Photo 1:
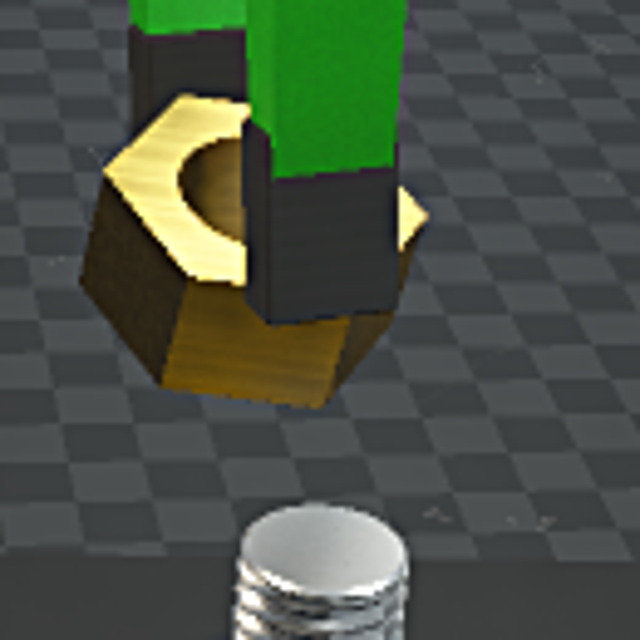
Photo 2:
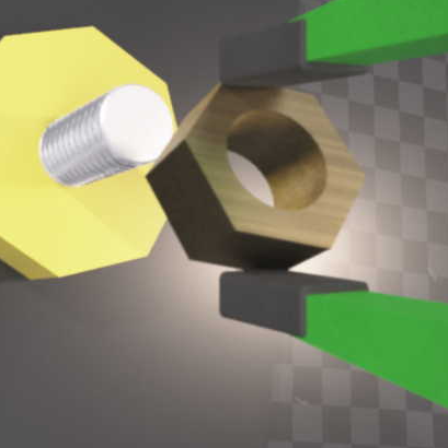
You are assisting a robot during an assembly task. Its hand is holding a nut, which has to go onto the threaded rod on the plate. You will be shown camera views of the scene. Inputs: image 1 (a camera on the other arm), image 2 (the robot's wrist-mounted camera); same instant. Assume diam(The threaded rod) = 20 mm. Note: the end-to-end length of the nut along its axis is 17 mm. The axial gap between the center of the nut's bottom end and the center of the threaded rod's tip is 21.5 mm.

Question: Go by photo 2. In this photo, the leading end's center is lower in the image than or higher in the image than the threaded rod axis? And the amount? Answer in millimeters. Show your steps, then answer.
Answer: Leading end at (228, 194), threaded rod at (138, 123)
Gap along the axis ≈ 21.5 mm
Pushed straight on, it lands at (169, 207)
Its miss has a component of 89.4 px toward the bottom of the picture
Scale that way ≈ 4.34 px/mm
Offset = 89.4 / 4.34 = 20.6 mm
Answer: lower, 20.6 mm
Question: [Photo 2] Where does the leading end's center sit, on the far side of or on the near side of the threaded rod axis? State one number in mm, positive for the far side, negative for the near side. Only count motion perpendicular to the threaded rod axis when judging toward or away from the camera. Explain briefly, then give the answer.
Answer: Photo 2: leading end at (228, 194), threaded rod at (138, 123)
Photo 1: leading end at (235, 305), threaded rod at (325, 546)
Let g be the gap along the axis, d the offset away from photo 2's camera, and s the offset downward in photo 2
s ≈ 20.6 mm
In photo 2 it looks 10.6 mm out along the axis: 0.56 g + 0.83 d - 0.09 s = 10.6
In photo 1 it looks 26.7 mm out along the axis: 0.85 g - 0.33 d + 0.42 s = 26.7
Solving: g = 21.4 mm, d = 0.5 mm
Answer: 0.5
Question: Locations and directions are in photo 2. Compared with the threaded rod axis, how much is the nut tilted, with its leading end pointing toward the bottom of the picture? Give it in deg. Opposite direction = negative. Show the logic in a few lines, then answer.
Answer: Leading end at (228, 194)
10 mm back along its center line: (255, 174)
If it were straight, that would be at (261, 187)
The difference has a component of 13.9 px toward the top of the picture
At about 5.24 px/mm, that's 13.9 / 5.24 = 2.7 mm
Its tail end leans asin(2.7 / 10) = 16° that way, so its leading end points toward the bottom of the picture
Answer: 16
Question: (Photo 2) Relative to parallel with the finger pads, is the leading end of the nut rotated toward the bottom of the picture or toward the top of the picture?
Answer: down
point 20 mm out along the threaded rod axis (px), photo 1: (340, 394)
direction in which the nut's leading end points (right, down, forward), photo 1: [-0.23, 0.72, 0.66]
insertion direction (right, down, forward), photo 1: [-0.09, 0.87, 0.49]
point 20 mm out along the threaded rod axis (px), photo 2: (189, 101)
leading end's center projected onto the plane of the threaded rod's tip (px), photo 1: (223, 465)
